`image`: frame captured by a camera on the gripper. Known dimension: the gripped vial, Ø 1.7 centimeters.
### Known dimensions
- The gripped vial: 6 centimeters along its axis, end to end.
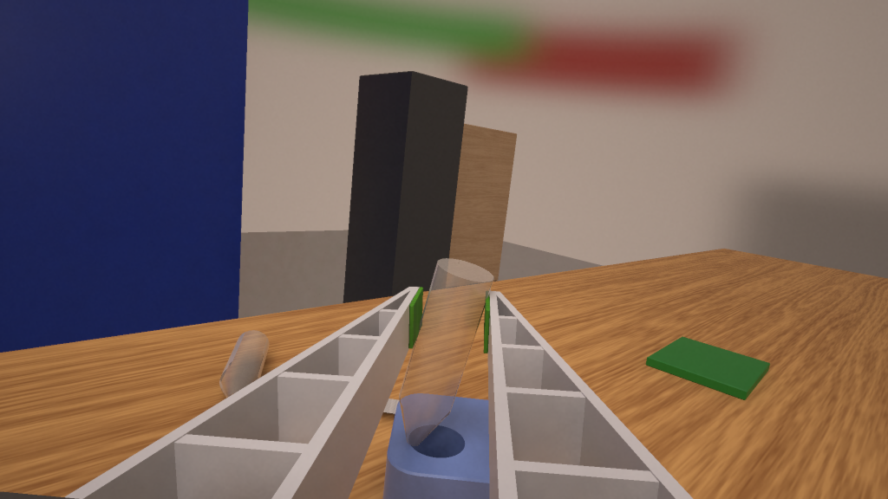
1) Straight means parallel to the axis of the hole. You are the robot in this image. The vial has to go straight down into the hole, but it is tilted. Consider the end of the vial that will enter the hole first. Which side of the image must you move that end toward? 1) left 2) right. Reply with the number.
2
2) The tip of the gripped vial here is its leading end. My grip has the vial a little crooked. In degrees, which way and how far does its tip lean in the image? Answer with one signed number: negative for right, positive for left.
10°
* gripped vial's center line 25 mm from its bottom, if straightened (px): (420, 369)
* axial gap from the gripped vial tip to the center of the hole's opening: 0.06 cm
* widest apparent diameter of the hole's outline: 57 px
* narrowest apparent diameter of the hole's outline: 32 px
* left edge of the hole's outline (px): (408, 437)
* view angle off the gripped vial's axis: 53 degrees
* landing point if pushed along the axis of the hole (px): (412, 443)
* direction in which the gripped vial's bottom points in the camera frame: [-0.27, 0.93, 0.27]
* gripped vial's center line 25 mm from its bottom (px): (433, 375)
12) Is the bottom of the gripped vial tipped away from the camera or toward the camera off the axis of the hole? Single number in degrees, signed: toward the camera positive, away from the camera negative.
-5
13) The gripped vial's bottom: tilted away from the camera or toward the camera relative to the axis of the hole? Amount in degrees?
away, 5 degrees
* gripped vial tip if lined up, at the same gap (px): (437, 439)
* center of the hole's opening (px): (436, 440)
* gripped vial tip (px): (413, 441)
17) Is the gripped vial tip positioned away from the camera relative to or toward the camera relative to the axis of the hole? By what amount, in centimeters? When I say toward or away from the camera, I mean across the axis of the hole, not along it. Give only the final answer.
toward, 0.30 cm
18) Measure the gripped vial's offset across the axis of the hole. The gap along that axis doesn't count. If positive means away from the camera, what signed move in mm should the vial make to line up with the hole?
+3.0 mm
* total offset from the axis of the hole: 0.82 cm
